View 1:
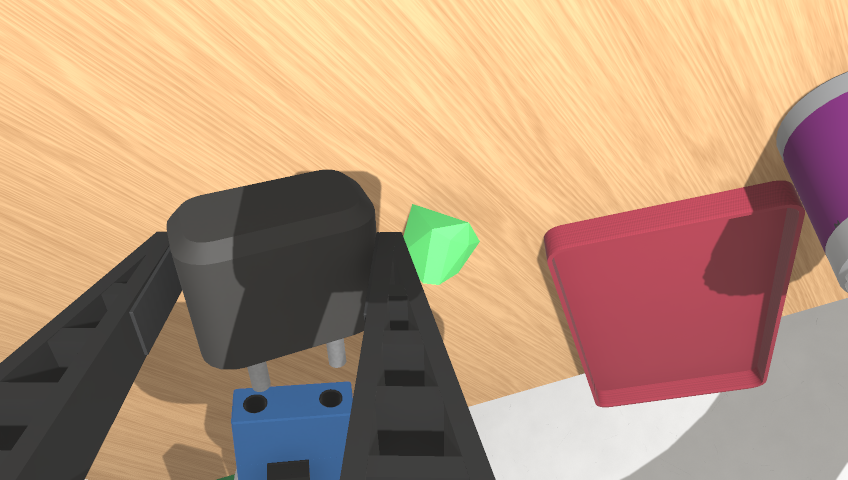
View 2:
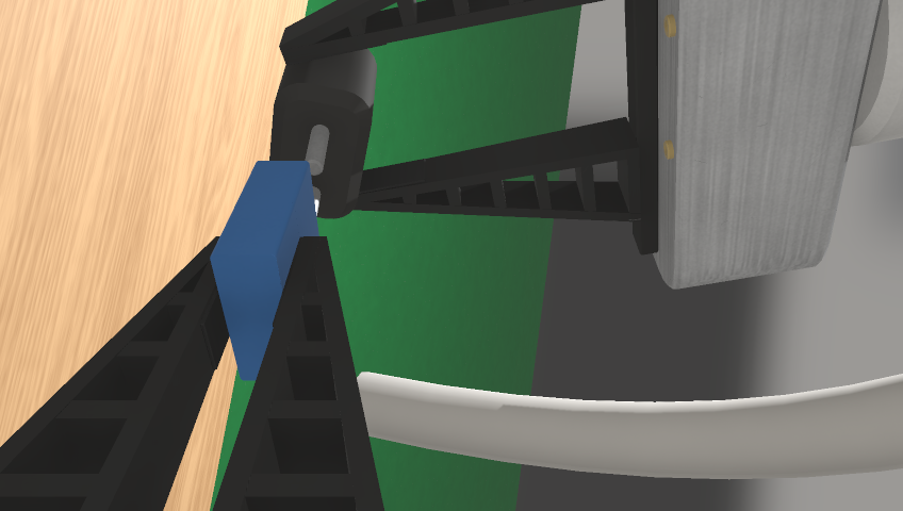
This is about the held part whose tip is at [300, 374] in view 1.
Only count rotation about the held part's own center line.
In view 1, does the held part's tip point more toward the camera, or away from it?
Away
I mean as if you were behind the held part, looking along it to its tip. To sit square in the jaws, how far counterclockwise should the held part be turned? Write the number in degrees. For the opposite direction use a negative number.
-25.0
